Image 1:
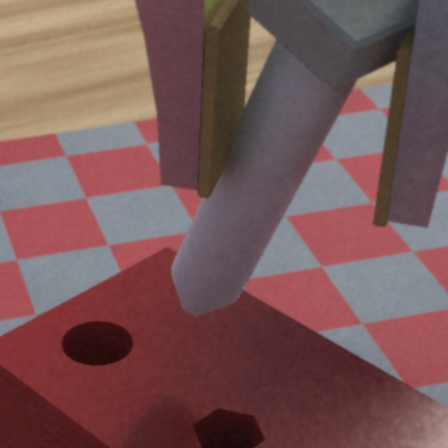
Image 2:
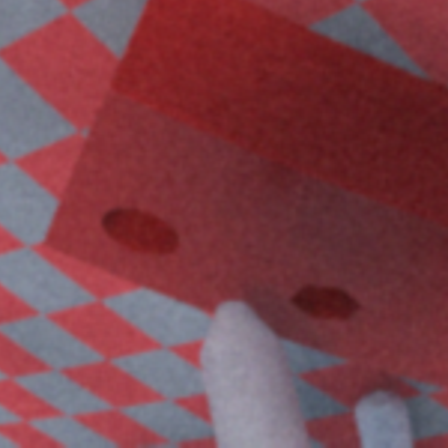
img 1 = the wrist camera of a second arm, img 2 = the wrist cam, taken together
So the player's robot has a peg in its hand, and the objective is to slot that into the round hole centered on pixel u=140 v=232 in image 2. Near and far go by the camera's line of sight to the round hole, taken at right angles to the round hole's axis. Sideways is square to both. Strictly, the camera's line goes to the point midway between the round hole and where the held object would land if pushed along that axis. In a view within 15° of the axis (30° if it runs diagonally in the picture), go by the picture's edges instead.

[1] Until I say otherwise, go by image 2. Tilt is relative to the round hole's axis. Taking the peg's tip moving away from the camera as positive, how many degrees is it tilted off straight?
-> -3°
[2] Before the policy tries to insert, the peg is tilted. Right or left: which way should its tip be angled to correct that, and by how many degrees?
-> Right, 22 degrees
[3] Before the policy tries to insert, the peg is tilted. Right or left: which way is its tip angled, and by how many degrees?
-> Left, 22 degrees
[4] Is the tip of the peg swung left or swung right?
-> It's swung left.
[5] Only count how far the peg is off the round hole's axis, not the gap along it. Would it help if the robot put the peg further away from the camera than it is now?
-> Yes
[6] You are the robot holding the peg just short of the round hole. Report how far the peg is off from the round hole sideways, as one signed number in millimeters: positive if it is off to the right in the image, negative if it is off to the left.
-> +11.9 mm
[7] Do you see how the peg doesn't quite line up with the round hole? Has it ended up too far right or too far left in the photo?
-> It's ended up too far right.
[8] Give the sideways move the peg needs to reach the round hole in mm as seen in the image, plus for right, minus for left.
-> -11.9 mm
